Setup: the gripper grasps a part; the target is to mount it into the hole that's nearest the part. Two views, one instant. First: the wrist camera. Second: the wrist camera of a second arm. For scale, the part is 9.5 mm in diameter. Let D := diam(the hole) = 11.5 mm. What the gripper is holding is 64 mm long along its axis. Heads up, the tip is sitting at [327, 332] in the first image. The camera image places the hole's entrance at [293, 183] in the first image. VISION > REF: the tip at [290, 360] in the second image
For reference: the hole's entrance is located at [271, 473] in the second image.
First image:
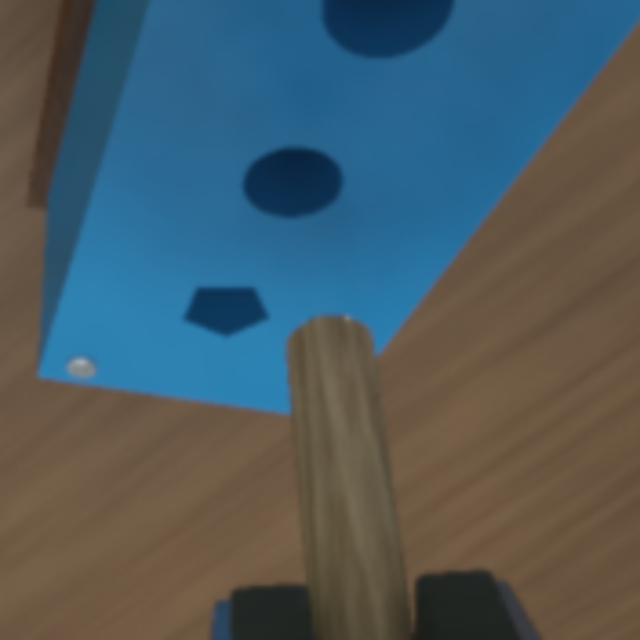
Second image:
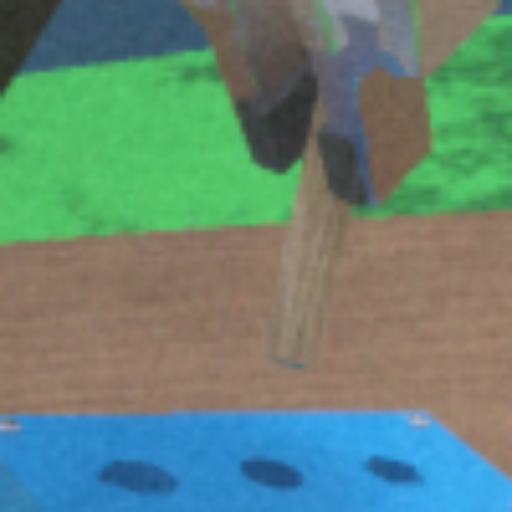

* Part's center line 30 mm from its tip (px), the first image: [356, 590]
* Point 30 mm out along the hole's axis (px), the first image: [308, 411]
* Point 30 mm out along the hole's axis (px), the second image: [313, 310]
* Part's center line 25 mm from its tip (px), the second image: [320, 219]
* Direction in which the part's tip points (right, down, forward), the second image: [-0.25, 0.87, 0.43]
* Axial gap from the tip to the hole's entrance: 20 mm
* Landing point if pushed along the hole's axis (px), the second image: [263, 466]
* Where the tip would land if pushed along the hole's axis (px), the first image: [316, 189]
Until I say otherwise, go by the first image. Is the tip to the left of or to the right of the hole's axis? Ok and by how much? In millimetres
Right, 3 mm
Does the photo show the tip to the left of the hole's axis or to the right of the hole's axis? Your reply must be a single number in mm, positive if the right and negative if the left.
3
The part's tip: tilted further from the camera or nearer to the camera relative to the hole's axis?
Further
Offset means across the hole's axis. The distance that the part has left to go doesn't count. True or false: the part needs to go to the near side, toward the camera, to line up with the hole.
True
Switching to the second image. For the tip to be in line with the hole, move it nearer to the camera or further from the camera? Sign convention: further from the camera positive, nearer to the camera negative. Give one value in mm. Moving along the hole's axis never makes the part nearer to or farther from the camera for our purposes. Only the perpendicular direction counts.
-2
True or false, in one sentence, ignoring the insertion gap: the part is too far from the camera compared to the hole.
True, it is too far from the camera.
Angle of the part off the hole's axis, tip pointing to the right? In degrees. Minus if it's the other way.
2
